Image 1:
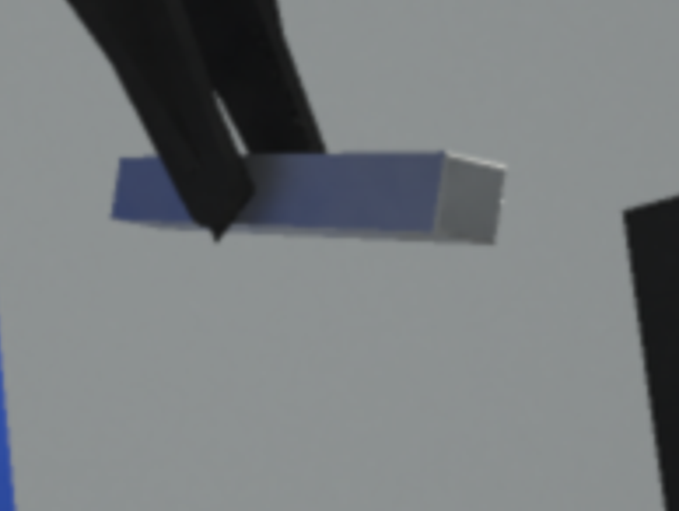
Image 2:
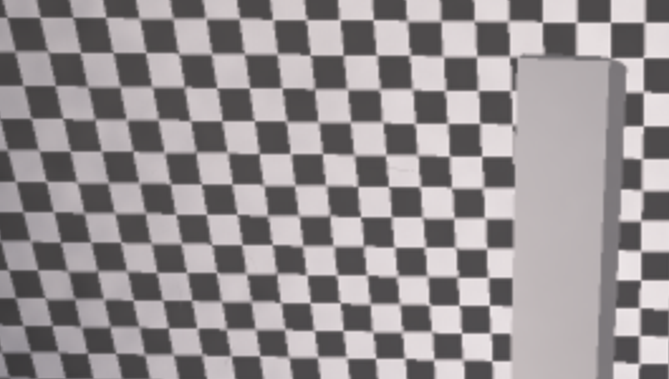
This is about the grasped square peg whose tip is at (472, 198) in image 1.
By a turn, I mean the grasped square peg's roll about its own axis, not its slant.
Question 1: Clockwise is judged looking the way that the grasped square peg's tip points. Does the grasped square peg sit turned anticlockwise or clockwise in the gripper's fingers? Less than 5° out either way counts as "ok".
Anticlockwise

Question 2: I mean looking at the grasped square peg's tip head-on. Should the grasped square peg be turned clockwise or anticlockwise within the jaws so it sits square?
Anticlockwise

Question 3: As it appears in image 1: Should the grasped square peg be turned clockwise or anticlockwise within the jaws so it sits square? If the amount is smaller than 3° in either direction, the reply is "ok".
Anticlockwise
